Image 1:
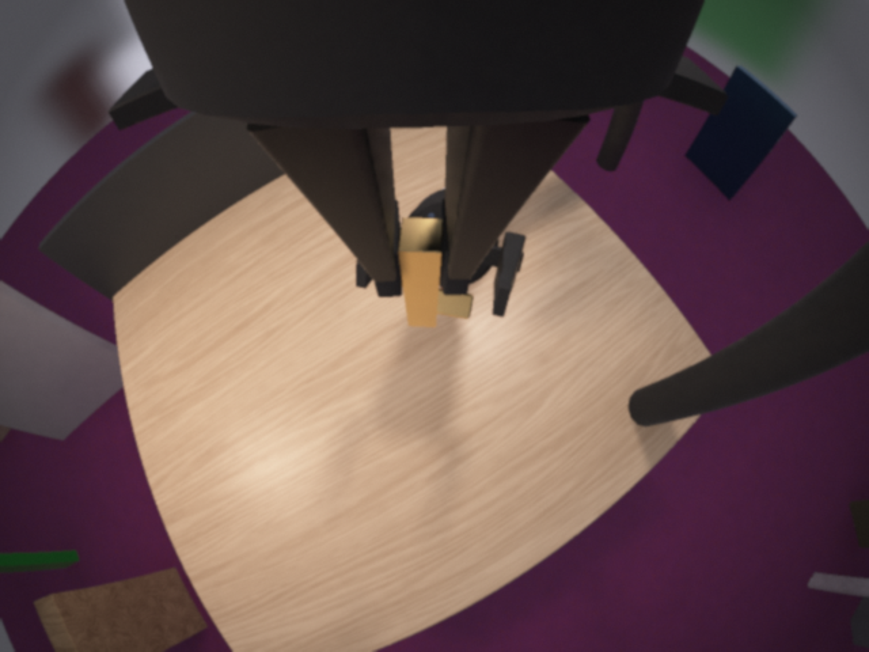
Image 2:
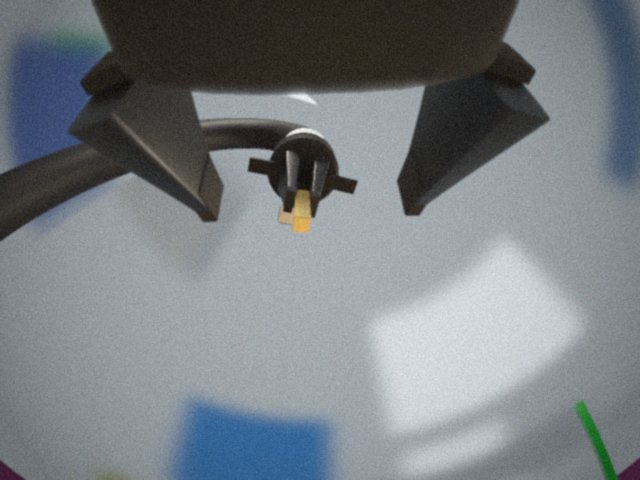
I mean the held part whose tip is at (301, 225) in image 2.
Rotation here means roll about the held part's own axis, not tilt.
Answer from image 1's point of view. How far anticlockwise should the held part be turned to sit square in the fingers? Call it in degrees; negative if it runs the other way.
+5
